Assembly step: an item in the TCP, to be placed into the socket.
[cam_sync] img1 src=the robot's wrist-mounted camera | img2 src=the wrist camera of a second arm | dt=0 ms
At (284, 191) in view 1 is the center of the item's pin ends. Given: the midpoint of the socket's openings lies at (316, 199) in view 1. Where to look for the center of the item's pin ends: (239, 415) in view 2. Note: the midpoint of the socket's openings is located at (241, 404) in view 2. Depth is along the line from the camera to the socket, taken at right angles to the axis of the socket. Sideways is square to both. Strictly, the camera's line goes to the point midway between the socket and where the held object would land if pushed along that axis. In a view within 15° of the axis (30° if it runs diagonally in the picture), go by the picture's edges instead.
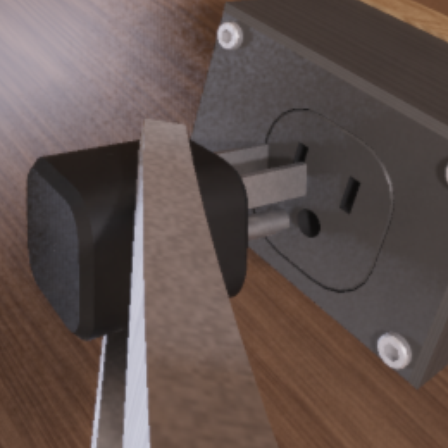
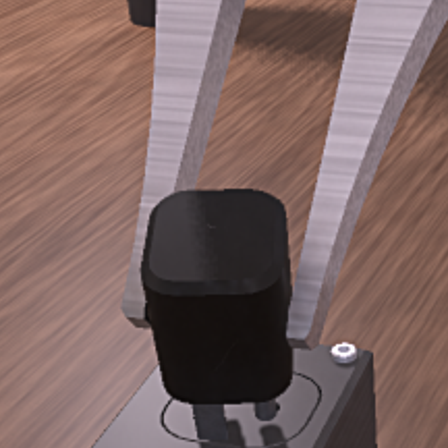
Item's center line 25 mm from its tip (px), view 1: (178, 216)
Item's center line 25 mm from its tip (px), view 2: (227, 332)
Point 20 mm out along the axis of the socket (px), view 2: (232, 326)
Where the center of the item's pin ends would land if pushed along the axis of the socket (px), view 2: (239, 421)
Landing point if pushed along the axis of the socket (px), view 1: (290, 189)
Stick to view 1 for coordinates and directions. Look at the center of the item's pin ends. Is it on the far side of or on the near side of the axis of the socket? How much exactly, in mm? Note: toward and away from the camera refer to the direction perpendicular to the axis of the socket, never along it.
6 mm to the far side
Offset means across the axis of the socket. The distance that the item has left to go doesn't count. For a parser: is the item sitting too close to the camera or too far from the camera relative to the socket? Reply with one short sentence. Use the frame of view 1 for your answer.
It is too far from the camera.
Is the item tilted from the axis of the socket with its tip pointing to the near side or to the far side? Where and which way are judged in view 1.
Near side
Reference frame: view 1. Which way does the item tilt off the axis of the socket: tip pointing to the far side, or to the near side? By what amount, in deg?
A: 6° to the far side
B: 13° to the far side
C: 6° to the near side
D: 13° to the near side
D
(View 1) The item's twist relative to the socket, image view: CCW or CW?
CCW
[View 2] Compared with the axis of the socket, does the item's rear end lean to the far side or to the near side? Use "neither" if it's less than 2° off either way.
Near side
